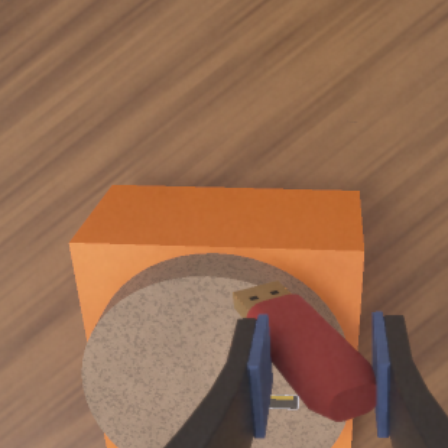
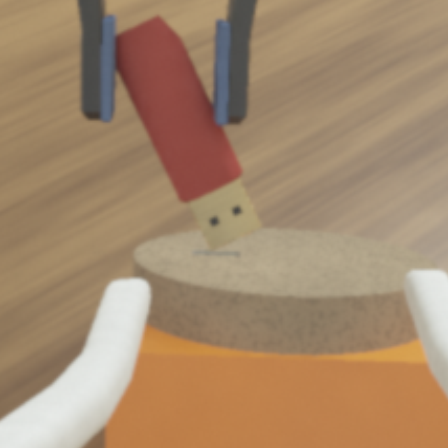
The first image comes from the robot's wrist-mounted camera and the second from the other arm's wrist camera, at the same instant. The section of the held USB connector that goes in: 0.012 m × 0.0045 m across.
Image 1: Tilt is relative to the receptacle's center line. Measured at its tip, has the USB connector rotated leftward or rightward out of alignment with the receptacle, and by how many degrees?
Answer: Leftward, 26.3°
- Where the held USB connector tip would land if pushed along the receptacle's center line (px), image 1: (261,267)
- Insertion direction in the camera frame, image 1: [0.06, -0.52, 0.85]
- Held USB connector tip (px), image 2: (235,237)
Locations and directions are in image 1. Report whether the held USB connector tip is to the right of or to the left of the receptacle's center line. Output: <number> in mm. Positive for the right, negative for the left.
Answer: -9.4
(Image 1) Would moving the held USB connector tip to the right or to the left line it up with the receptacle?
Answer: Right
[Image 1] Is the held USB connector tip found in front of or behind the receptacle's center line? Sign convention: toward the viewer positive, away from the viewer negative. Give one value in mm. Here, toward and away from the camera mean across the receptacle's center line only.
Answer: 43.4
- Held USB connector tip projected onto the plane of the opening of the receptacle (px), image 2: (233,297)
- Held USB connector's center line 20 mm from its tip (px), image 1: (289,331)
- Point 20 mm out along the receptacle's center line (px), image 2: (219,177)
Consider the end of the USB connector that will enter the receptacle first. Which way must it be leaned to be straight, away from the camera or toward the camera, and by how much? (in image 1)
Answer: Toward the camera, 8.3°
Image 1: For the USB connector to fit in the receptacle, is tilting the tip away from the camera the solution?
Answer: No
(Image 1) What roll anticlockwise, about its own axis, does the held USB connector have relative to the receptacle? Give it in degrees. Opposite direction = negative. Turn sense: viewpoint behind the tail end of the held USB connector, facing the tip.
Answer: 3.6
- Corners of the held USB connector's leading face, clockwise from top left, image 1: (231,291), (278,279), (279,296), (233,308)
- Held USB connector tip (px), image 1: (256,294)
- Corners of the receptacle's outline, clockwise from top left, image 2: (193,250), (239,252), (240,256), (192,254)
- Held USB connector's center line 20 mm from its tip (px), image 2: (196,153)
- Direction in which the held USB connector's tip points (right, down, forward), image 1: [-0.40, -0.42, 0.81]
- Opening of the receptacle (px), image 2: (216,253)
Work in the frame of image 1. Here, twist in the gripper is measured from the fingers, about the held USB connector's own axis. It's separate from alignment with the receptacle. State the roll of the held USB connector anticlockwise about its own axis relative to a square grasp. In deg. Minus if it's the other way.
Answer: 0.7
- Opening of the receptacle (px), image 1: (276,401)
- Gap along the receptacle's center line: 13.3 mm
